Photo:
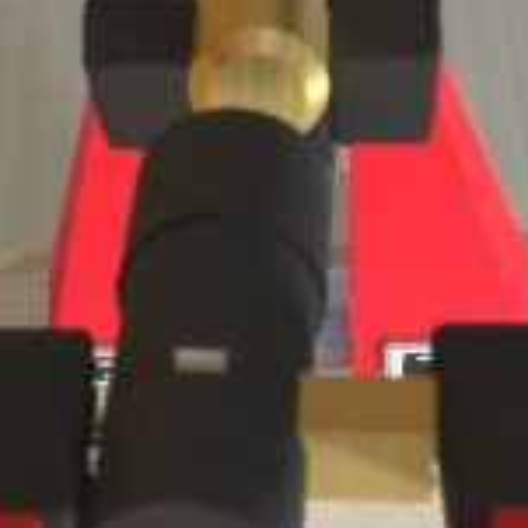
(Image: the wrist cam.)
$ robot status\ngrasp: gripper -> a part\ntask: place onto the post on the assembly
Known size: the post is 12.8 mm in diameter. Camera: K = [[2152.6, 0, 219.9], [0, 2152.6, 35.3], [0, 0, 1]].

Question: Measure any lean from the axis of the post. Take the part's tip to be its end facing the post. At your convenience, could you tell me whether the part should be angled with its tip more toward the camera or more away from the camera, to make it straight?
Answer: Away
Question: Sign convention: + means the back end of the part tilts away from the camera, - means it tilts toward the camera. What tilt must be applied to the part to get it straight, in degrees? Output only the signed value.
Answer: -2
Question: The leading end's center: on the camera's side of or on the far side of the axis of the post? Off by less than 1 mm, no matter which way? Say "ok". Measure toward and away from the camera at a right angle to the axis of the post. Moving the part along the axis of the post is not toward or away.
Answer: ok
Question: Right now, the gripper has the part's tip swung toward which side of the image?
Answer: Right
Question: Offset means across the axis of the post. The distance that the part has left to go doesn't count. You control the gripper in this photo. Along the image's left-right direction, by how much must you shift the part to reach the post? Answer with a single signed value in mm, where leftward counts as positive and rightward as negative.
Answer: -2 mm
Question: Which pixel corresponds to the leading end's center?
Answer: (234, 188)
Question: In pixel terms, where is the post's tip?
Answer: (257, 97)
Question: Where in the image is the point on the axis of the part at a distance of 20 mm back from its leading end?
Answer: (216, 336)
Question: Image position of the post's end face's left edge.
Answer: (207, 95)
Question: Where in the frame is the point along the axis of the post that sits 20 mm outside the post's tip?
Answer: (252, 218)
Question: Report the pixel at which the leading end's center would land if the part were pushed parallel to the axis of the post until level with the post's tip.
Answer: (239, 98)
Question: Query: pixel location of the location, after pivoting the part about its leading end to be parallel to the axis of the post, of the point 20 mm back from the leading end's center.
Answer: (226, 328)
